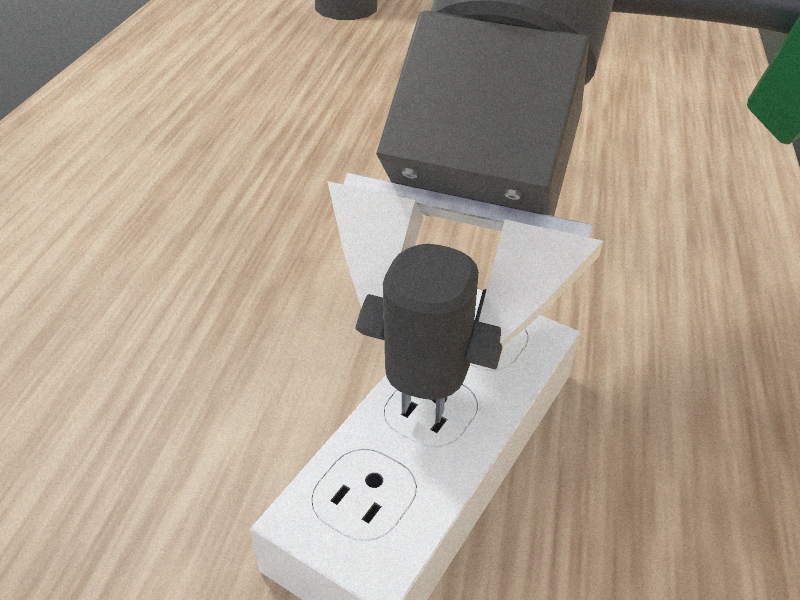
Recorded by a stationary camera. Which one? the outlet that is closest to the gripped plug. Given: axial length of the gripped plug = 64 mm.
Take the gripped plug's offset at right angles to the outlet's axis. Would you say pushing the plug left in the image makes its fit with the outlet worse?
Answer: Yes

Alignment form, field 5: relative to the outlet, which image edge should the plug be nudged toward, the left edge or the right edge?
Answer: Right edge

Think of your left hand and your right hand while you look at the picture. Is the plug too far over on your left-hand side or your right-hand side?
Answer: It's too far over on the left-hand side.

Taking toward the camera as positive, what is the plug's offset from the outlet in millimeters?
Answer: 3 mm

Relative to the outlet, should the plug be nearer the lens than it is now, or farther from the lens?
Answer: Farther

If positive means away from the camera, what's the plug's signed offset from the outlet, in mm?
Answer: -3 mm

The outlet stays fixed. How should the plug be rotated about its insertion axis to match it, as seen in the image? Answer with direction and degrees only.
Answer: clockwise 13 degrees

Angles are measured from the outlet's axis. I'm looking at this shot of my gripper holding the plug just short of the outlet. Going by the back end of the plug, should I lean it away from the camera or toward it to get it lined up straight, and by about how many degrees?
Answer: Away from the camera, 2°

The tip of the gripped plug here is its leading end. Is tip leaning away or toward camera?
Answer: away
